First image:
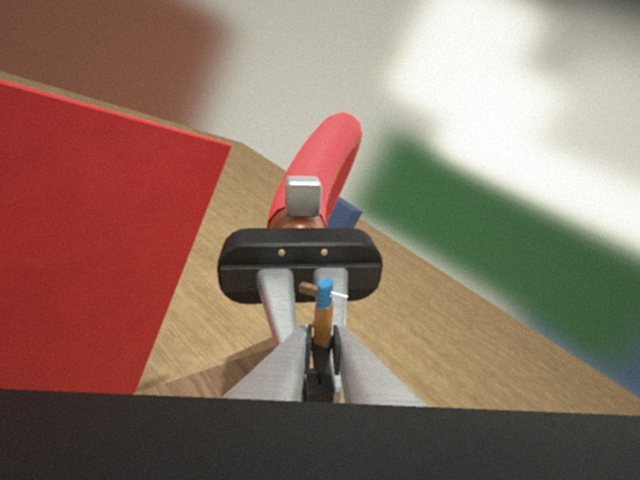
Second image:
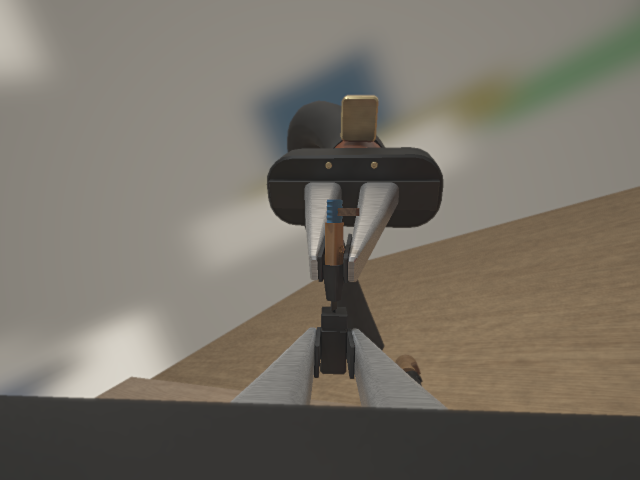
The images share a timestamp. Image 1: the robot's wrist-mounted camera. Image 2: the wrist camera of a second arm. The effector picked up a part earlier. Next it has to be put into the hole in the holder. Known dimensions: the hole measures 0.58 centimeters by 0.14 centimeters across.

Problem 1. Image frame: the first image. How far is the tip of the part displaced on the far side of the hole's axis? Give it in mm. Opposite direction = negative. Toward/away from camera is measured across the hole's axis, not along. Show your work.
The first image: tip at [319, 376], hole at [319, 380]
The second image: tip at [333, 310], hole at [334, 311]
Let g be the gap along the axis, d the offset away from the first image's camera, and s the offset to the right in the first image
s ≈ 0.1 mm
In the first image it looks 1.8 mm out along the axis: 0.71 g + 0.7 d = 1.8
In the second image it looks 0.5 mm out along the axis: 0.96 g - 0.27 d + 0.04 s = 0.5
Solving: g = 1.0 mm, d = 1.6 mm
=> 1.6
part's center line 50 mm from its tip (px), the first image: [325, 287]
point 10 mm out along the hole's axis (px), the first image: [320, 364]
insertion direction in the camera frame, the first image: [-0.04, 0.93, 0.38]
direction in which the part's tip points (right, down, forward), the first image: [-0.05, 0.93, 0.37]
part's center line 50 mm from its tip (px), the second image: [334, 204]
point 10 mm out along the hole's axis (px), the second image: [334, 290]
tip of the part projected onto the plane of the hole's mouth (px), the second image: [333, 312]
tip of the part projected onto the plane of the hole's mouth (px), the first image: [319, 377]
